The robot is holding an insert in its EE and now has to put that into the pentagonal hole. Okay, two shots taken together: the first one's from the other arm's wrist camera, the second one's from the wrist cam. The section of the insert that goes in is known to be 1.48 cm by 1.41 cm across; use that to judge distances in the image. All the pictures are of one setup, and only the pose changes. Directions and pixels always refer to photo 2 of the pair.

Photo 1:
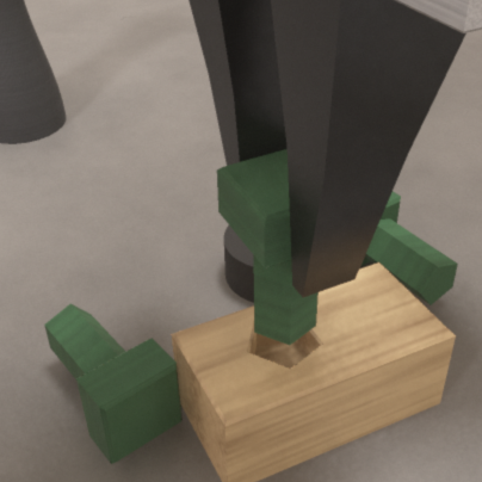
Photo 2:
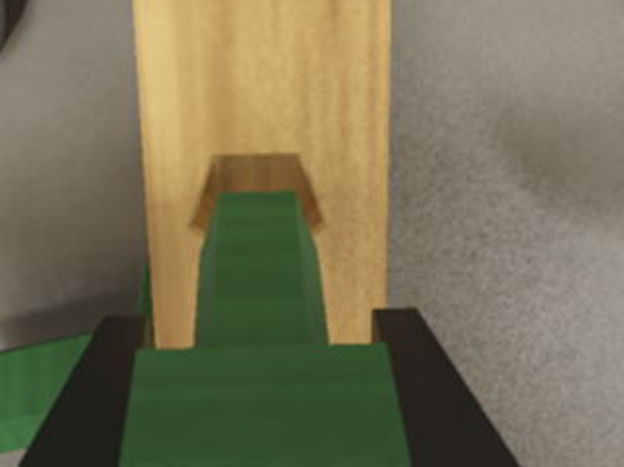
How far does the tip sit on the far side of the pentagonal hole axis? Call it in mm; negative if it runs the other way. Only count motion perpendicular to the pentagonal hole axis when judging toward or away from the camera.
0

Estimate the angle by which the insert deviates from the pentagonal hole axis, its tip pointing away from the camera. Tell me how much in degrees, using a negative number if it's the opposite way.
0

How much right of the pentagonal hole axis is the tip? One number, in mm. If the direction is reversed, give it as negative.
0

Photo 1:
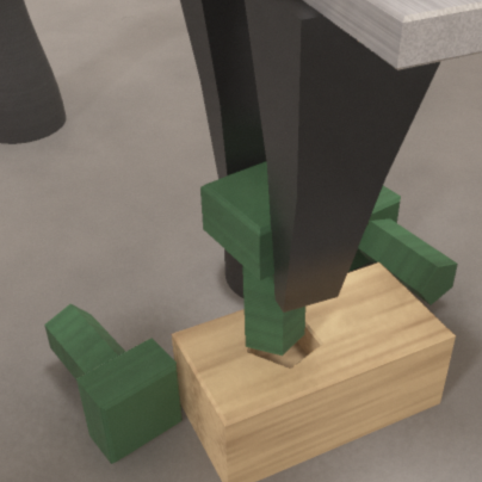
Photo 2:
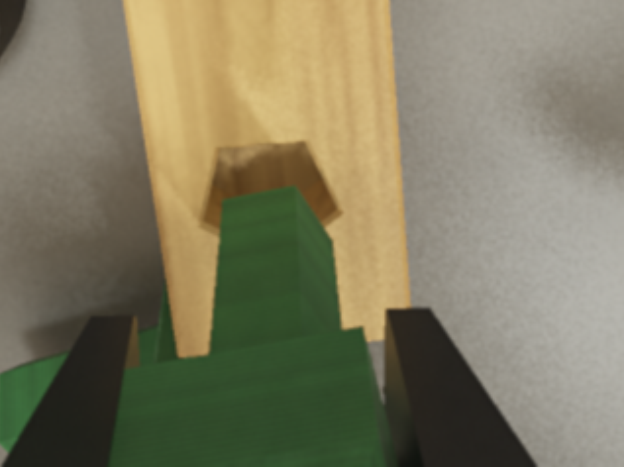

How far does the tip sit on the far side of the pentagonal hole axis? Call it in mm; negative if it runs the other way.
3

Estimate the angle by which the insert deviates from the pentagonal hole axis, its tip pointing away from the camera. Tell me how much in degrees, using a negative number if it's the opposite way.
0

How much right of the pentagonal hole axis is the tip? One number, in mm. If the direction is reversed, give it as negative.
0

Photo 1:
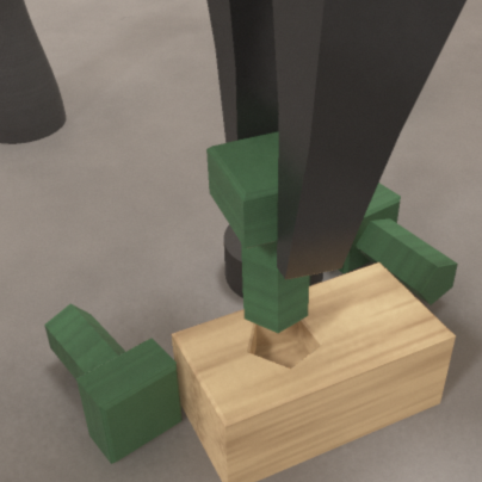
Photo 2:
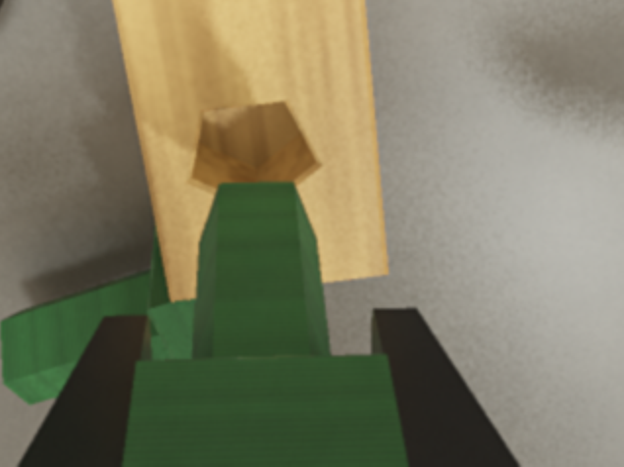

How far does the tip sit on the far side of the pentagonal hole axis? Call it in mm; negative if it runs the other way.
2

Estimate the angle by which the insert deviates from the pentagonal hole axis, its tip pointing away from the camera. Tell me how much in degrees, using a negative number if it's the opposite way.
0

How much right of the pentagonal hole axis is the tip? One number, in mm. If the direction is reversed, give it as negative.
0

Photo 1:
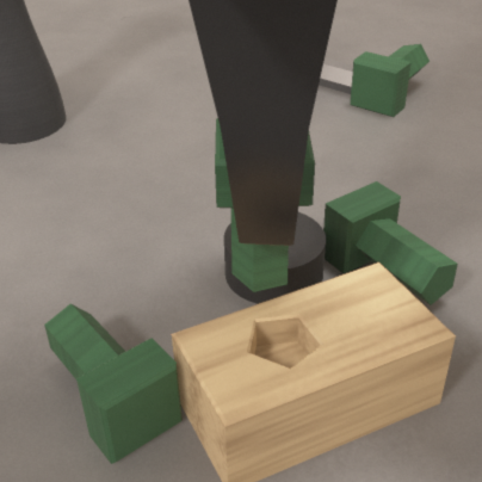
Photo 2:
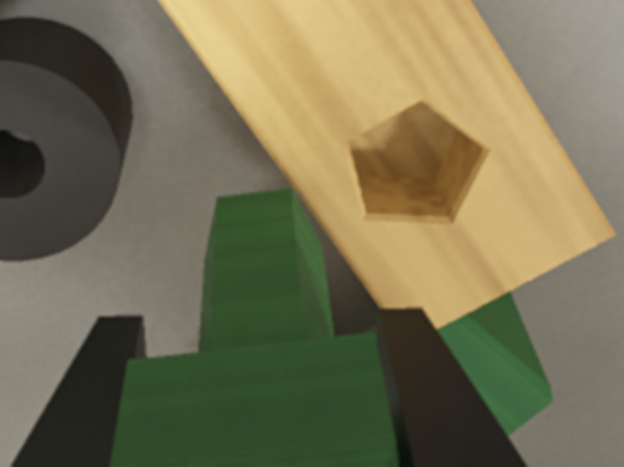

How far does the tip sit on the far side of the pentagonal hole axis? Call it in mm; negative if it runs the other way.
3

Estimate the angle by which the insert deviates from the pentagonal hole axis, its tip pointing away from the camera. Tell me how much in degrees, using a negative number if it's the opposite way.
0

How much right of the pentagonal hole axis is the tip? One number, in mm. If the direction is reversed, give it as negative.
-20
